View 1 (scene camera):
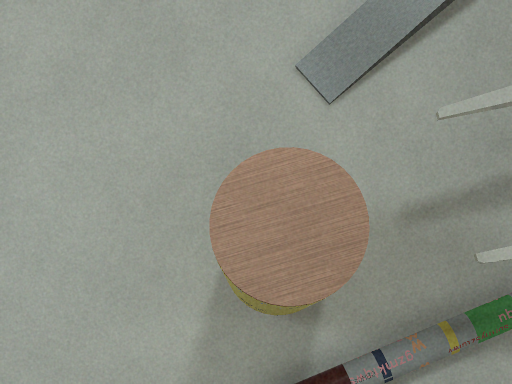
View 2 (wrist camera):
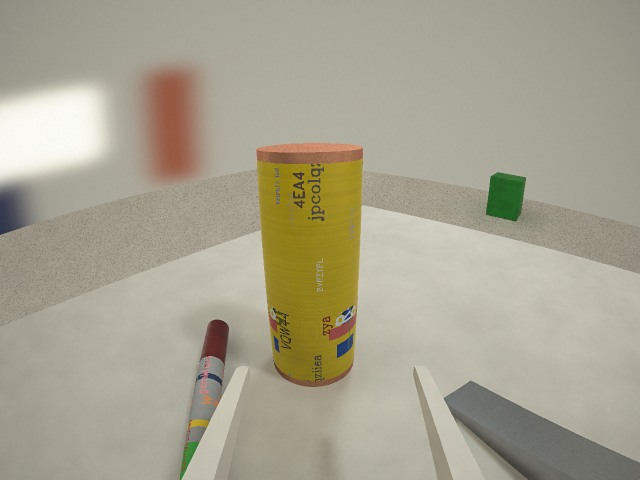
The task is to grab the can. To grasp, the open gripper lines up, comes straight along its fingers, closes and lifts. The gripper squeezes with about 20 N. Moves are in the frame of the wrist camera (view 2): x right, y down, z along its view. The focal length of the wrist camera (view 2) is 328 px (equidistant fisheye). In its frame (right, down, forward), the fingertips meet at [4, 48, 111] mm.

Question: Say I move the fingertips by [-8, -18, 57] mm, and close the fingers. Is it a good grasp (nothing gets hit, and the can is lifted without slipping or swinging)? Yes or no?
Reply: No

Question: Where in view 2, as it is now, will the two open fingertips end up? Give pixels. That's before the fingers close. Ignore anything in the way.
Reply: [256, 296] and [370, 297]
